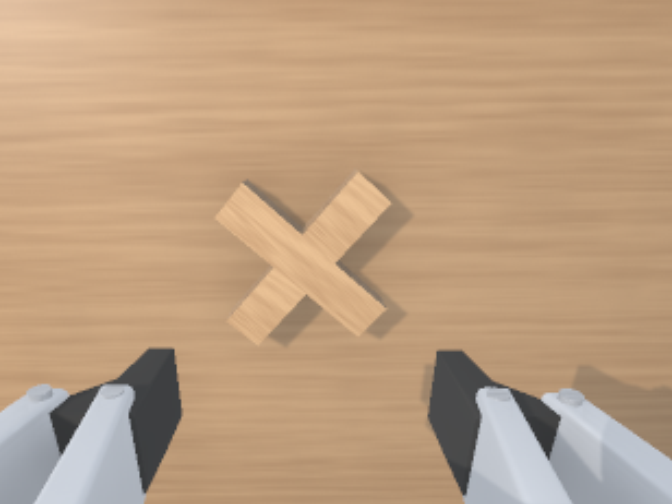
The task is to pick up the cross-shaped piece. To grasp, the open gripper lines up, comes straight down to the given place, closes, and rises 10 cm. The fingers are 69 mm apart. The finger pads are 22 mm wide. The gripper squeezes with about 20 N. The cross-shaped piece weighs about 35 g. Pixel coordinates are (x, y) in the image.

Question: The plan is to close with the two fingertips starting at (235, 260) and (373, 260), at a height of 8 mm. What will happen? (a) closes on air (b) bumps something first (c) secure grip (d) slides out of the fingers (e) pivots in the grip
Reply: c
